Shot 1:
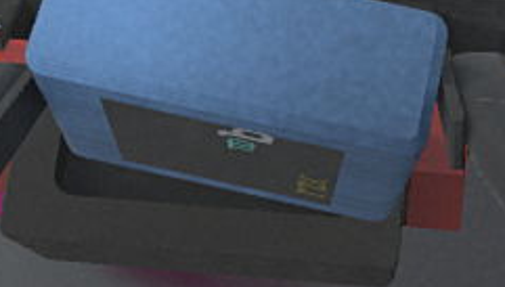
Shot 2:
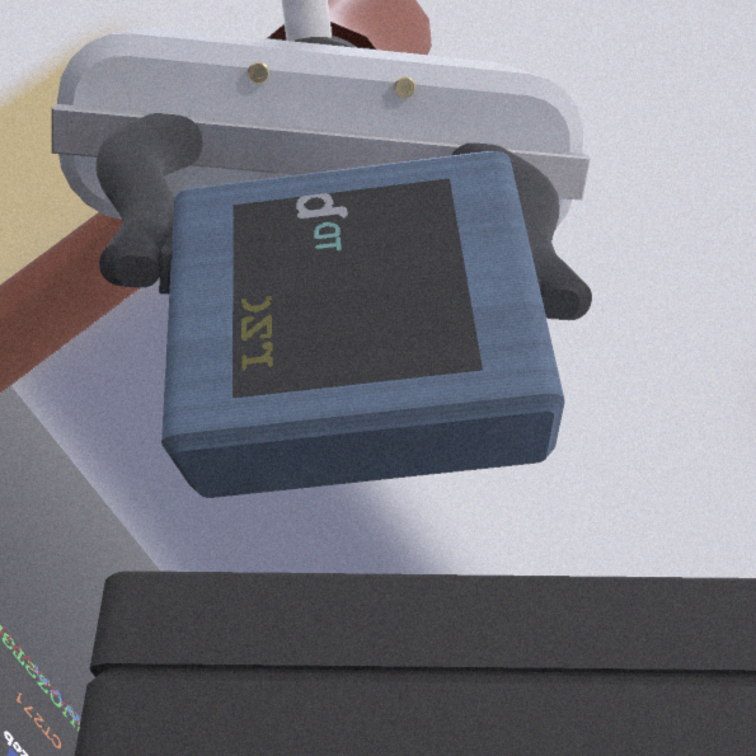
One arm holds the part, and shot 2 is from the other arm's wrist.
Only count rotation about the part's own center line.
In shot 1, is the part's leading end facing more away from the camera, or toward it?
away
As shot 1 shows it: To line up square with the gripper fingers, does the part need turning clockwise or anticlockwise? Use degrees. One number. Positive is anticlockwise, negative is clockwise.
13
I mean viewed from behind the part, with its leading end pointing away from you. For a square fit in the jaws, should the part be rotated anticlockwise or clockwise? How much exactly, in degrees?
anticlockwise, 13°
